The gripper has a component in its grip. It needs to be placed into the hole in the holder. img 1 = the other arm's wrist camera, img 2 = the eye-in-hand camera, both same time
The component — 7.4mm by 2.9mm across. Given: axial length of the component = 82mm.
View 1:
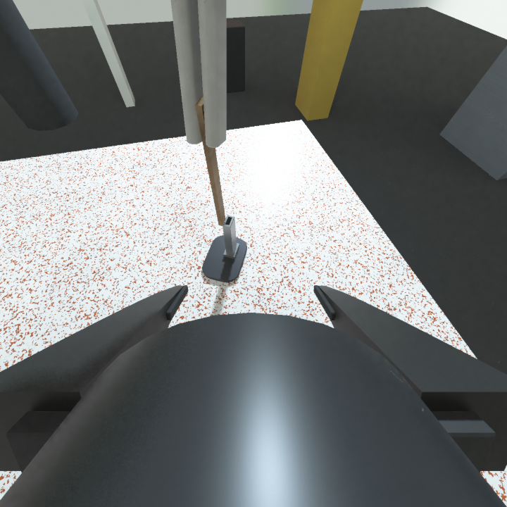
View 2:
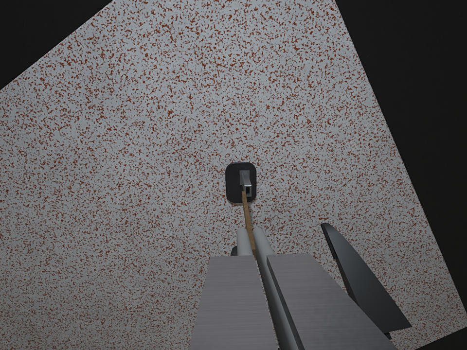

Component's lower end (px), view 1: (222, 221)
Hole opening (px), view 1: (228, 220)
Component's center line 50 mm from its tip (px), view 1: (212, 164)
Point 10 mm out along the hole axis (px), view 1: (227, 211)
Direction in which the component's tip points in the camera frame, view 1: [0.00, 0.51, 0.86]
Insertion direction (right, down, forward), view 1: [-0.02, 0.53, 0.85]
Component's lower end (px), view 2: (243, 195)
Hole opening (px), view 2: (248, 191)
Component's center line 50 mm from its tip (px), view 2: (248, 224)
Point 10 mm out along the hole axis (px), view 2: (249, 195)
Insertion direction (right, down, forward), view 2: [-0.03, -0.29, 0.96]
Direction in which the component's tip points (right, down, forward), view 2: [-0.02, -0.31, 0.95]
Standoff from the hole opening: 1.2 mm
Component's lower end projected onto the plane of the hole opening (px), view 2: (243, 194)
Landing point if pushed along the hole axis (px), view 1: (222, 222)
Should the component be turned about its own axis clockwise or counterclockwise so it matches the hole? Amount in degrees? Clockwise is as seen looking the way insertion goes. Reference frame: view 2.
Unclear from this view: somewhere between 6.0° clockwise and 24.0° counterclockwise. I'd look again from closer, or from another side.
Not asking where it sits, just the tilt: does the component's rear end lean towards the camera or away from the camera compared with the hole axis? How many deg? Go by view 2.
Away, 1.1°
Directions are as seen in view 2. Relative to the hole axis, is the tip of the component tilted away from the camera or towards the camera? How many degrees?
Towards, 1.1°
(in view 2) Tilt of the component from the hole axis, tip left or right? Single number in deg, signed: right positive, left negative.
0.9
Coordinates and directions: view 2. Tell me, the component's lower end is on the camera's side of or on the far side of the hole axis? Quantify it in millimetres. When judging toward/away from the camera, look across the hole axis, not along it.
Far side, 2.4 mm
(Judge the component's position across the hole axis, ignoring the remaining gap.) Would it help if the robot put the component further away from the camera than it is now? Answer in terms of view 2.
No
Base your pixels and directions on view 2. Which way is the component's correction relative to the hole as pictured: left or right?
Right
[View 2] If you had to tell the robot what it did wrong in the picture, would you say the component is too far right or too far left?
I'd say it's too far left.
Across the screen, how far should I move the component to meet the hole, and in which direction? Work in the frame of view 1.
4.9 mm to the right
